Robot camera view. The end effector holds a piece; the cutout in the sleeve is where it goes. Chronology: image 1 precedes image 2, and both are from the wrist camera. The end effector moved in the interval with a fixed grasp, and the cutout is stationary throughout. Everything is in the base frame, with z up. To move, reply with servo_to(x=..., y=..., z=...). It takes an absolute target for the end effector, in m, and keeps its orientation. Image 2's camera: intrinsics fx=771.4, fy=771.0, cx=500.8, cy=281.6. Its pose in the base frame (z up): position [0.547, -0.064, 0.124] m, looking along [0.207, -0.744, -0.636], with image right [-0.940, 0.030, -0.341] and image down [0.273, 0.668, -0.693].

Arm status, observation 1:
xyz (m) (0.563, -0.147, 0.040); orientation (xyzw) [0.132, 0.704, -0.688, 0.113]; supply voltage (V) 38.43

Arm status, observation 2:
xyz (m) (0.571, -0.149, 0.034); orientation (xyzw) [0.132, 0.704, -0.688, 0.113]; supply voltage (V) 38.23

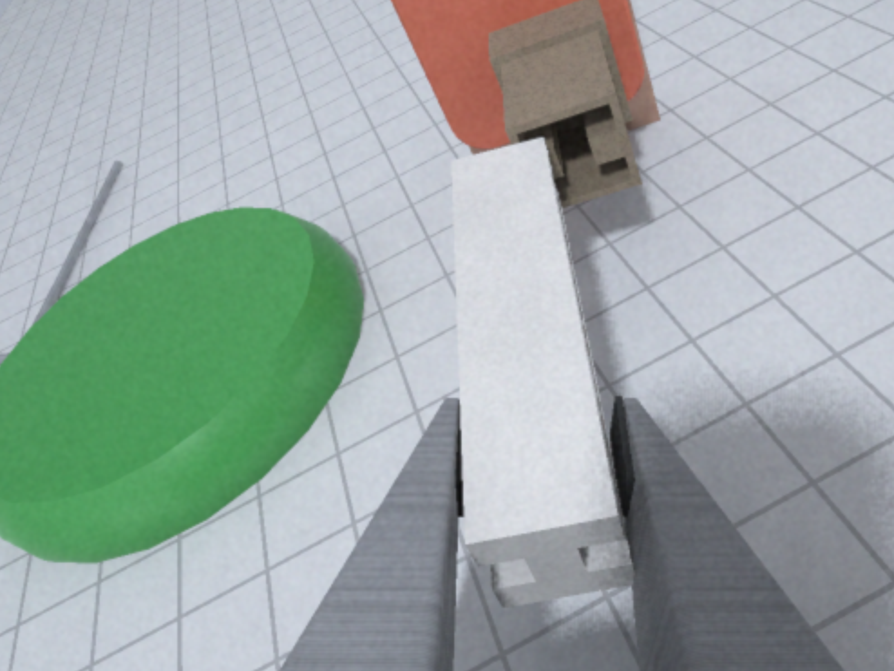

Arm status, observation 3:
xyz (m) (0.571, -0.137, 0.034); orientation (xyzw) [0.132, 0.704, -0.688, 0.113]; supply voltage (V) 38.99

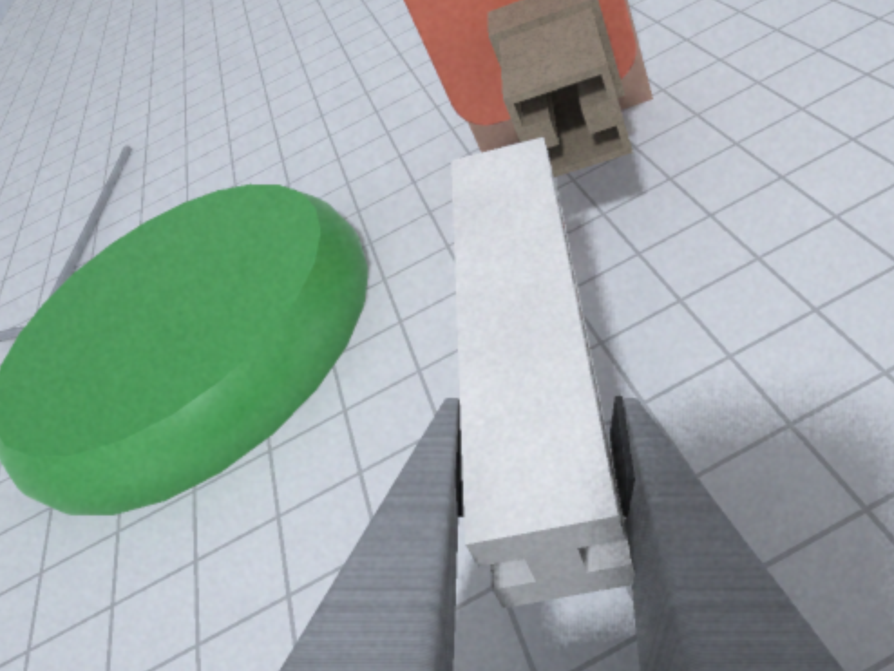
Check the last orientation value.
[0.132, 0.704, -0.688, 0.113]
